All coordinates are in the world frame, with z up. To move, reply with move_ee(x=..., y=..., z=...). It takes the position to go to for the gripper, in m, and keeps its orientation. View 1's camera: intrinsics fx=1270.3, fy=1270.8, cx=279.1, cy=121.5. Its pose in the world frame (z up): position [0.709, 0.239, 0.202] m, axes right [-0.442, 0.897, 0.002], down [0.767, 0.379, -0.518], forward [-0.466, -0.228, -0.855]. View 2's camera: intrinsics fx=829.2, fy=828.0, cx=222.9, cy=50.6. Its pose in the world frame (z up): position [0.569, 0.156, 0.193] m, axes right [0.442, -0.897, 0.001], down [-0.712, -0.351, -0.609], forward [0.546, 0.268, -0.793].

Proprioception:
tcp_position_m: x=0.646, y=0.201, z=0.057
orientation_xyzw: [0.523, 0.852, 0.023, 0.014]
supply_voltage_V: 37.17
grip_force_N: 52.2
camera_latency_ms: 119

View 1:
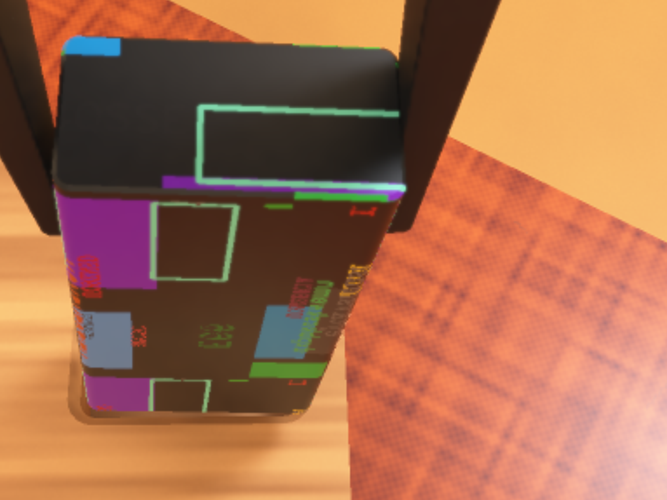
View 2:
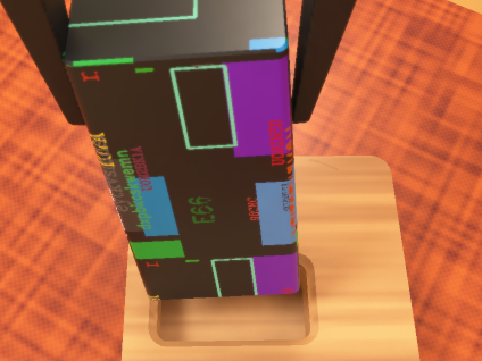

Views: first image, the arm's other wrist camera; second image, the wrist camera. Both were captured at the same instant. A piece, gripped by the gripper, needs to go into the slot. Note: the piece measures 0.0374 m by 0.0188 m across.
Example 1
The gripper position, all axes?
x=0.646, y=0.201, z=0.057

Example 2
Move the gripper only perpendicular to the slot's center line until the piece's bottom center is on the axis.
move_ee(x=0.643, y=0.197, z=0.057)
